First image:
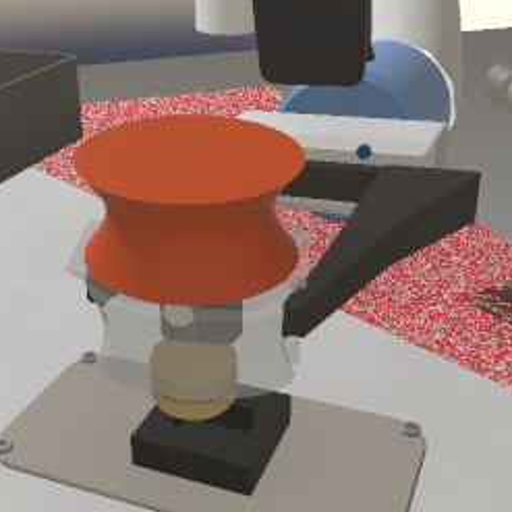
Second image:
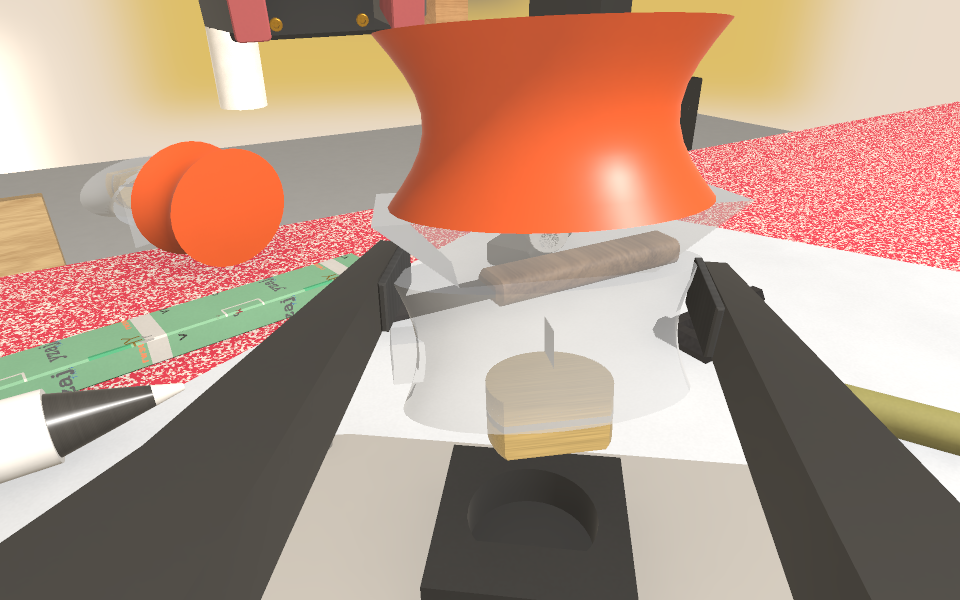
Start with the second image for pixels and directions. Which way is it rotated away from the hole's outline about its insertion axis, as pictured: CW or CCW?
CCW
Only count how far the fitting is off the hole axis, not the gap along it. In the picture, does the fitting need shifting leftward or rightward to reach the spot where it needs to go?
It needs shifting leftward.
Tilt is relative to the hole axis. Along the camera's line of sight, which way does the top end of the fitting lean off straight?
Away from the camera
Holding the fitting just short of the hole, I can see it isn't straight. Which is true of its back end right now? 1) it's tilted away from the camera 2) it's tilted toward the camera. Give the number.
1
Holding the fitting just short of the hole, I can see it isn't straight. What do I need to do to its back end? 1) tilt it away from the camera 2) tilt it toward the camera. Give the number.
2
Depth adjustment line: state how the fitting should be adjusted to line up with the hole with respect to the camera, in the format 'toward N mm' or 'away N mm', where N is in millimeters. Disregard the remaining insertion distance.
toward 8 mm
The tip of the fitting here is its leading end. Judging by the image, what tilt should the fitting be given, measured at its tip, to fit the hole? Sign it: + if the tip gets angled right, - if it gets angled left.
-3°
